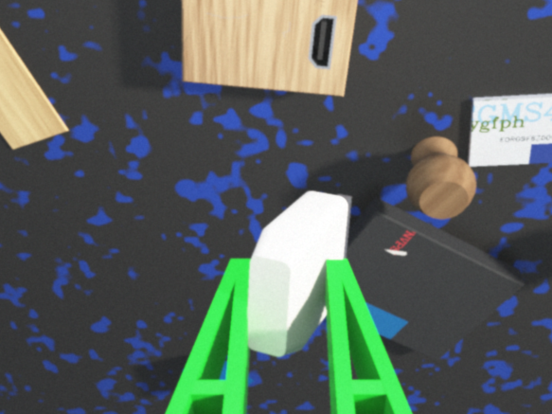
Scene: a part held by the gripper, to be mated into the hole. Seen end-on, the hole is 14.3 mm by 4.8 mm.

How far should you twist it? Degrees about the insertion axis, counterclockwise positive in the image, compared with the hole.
-5
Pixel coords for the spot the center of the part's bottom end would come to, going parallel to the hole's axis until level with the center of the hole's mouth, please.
(334, 56)
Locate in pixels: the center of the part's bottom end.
(337, 228)
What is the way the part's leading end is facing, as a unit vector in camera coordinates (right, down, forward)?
[0.36, -0.25, 0.90]
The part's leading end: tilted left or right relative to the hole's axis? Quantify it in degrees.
Right, 18°
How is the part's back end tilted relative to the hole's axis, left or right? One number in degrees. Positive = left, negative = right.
18
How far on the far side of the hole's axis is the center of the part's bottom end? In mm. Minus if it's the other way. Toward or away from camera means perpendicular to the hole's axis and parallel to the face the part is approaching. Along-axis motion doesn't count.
4
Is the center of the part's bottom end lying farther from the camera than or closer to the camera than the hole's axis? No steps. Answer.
Farther
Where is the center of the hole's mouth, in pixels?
(321, 42)
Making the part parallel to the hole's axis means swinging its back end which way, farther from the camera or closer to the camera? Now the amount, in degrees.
Farther, 20°
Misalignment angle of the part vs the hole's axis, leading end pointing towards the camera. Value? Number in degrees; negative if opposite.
-20
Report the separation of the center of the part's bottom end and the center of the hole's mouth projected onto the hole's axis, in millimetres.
72 mm
